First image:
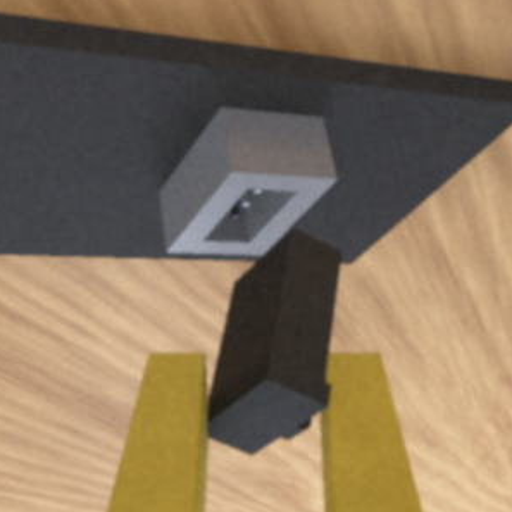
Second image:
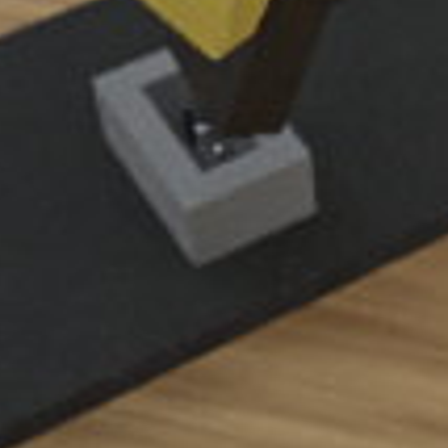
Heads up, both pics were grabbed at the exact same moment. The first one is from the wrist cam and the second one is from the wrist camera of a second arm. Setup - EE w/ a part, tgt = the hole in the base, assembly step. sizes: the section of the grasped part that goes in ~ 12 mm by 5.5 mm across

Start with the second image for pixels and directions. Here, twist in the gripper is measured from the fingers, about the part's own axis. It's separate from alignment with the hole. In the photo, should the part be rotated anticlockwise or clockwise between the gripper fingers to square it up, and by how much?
It should be rotated 29° anticlockwise between the fingers.

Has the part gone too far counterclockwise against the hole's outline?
No

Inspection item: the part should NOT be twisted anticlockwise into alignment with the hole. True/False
False

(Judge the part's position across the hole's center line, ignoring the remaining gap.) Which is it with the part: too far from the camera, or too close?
Too close to the camera, 5.6 mm.

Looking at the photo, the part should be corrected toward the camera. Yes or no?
No

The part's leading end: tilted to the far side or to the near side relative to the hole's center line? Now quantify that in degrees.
Near side, 5 degrees

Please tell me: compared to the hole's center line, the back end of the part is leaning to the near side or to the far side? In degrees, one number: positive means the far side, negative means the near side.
5

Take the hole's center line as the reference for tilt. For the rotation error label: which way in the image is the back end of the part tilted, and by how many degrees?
Right, 22°

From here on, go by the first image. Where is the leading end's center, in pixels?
(286, 265)

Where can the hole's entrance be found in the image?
(248, 217)

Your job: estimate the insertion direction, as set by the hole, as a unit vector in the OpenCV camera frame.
[-0.17, -0.83, 0.54]

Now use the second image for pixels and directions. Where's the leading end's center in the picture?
(221, 91)

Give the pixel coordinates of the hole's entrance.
(199, 116)

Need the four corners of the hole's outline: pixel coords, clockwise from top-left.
(138, 86), (197, 62), (262, 146), (201, 173)

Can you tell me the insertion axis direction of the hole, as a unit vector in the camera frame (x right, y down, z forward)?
[-0.02, 0.67, 0.74]

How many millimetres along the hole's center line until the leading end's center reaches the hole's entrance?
8.2 mm

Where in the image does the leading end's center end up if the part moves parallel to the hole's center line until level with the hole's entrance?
(231, 158)

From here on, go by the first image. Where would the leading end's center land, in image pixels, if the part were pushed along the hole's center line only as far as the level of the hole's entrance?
(272, 190)

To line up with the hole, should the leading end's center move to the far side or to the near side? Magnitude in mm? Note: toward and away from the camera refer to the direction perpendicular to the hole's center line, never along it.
Far side, 5.2 mm

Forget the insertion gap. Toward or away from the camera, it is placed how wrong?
Too much toward the camera
